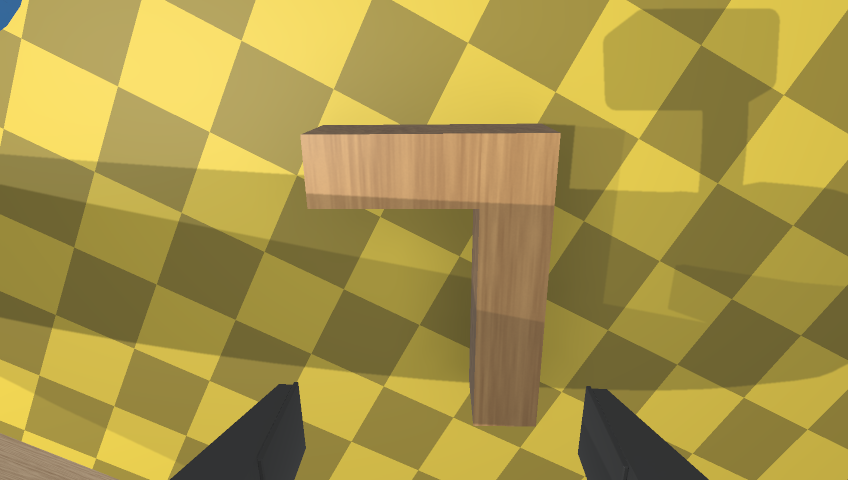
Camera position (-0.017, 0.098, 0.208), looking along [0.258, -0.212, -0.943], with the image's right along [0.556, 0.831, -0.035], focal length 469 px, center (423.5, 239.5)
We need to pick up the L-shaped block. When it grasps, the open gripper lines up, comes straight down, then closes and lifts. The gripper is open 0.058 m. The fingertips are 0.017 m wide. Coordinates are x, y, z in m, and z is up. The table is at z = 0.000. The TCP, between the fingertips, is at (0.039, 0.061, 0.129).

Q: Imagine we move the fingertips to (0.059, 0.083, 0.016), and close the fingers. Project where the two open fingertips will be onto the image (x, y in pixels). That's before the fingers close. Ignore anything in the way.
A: (439, 249) and (573, 250)

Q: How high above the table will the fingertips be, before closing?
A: 0.016 m

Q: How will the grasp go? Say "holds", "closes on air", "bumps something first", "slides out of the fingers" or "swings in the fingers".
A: holds
